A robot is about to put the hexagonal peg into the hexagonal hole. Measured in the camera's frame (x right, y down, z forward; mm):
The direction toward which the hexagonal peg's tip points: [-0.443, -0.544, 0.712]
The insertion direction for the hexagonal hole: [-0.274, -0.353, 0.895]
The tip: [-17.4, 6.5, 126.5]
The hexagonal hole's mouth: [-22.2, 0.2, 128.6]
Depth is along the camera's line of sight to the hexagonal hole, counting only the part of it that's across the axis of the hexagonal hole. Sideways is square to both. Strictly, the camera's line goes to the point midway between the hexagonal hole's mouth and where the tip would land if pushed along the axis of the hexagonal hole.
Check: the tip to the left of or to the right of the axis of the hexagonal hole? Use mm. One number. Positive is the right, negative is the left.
2.0
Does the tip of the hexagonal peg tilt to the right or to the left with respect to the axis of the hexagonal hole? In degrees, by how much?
left, 7°
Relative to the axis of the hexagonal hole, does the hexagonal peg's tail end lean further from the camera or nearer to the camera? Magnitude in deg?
further, 17°
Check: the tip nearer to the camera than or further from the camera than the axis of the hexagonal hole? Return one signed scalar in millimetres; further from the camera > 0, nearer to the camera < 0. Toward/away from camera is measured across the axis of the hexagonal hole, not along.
5.8
